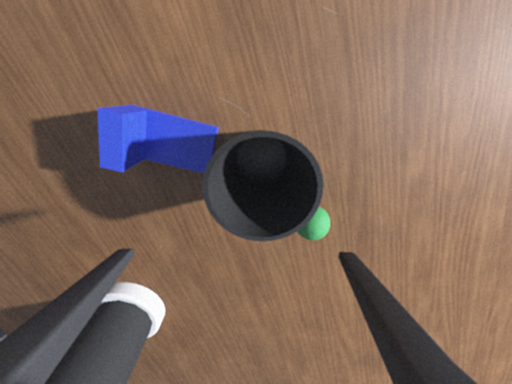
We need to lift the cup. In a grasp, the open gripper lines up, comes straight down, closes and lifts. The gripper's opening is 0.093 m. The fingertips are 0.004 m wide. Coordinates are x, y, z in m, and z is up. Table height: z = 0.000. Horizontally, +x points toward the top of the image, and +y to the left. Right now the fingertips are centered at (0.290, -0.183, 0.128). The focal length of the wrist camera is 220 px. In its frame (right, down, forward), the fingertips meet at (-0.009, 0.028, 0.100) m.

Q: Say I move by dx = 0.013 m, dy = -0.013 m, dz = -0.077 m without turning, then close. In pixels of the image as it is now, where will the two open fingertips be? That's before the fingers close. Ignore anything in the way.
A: (200, 169) and (325, 171)

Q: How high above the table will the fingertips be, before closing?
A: 0.051 m

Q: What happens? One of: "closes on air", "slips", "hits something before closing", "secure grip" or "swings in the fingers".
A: secure grip

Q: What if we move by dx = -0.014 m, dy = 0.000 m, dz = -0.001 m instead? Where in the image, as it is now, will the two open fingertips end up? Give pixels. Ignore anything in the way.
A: (141, 274) and (333, 277)

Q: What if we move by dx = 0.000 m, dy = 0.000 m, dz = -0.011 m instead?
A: (145, 236) and (331, 239)
